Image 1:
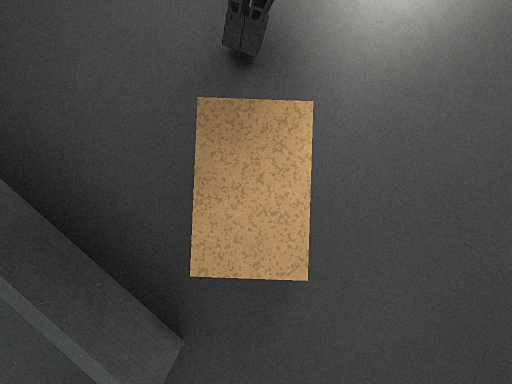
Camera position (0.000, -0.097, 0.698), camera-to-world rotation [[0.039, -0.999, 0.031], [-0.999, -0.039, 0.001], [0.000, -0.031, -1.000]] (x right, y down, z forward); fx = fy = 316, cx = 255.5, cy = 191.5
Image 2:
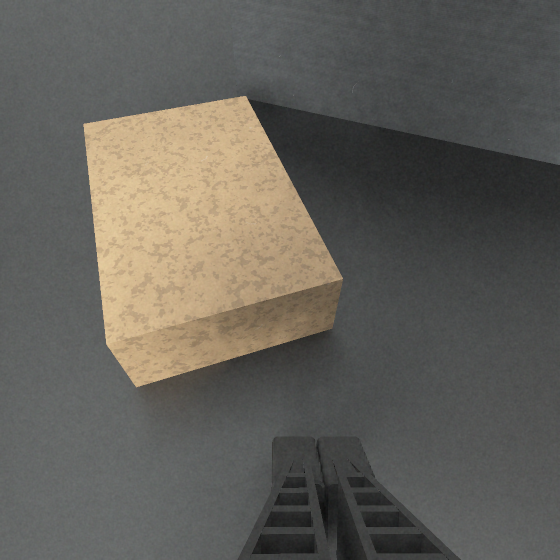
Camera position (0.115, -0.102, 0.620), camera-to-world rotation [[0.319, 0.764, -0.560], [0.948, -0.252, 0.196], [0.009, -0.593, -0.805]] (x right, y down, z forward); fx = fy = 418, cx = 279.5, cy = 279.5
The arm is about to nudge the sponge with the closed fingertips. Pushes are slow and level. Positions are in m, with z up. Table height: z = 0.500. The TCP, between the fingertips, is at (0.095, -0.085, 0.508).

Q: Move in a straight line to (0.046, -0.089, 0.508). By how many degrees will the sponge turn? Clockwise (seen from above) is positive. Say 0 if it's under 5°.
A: 0
